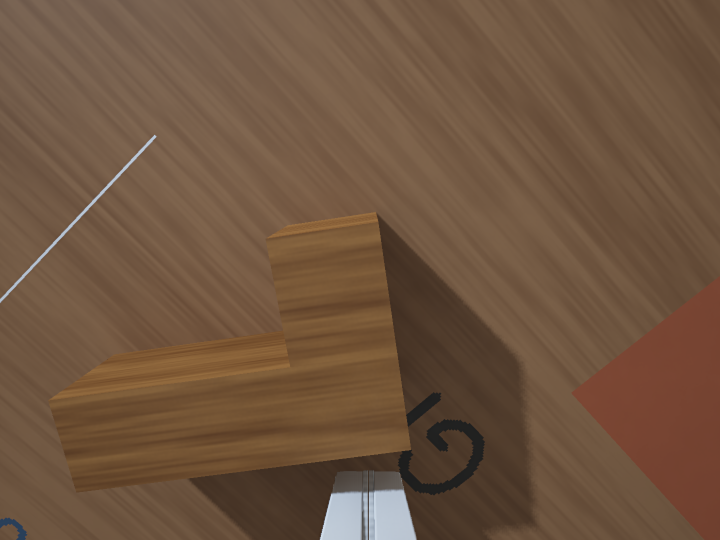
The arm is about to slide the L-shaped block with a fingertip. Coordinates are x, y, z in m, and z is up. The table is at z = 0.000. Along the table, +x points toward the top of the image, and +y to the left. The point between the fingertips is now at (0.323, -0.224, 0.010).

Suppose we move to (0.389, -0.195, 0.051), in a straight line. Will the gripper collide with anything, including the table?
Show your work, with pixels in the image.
Path of the gripper's tip: (368, 477) to (167, 255)
Height above the table: 0.010 m to 0.051 m
After 0.016 m, a finger hits the L-shaped block at (311, 444).
Answer: Yes.
